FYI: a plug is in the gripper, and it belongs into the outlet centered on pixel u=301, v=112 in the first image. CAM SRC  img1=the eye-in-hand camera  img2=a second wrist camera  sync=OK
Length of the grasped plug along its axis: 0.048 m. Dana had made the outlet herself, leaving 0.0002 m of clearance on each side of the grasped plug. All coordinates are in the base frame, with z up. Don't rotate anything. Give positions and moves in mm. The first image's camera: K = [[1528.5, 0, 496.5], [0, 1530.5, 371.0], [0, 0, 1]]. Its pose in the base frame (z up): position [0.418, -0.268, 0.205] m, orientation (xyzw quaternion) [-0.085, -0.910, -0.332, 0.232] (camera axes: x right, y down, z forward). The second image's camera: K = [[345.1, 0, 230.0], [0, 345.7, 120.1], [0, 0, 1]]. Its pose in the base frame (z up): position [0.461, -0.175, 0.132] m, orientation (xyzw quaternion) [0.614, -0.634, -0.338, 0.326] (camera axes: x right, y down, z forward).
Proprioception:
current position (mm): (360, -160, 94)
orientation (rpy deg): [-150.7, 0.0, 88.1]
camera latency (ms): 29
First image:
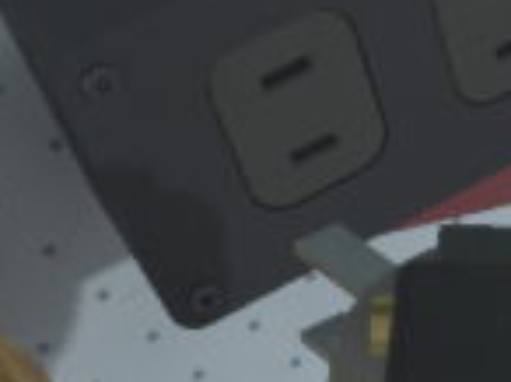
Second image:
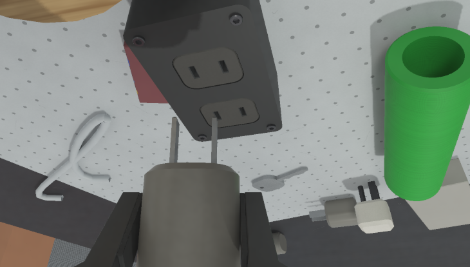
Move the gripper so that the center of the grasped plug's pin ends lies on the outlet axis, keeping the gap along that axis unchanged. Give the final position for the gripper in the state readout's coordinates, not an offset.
(348, -162, 94)
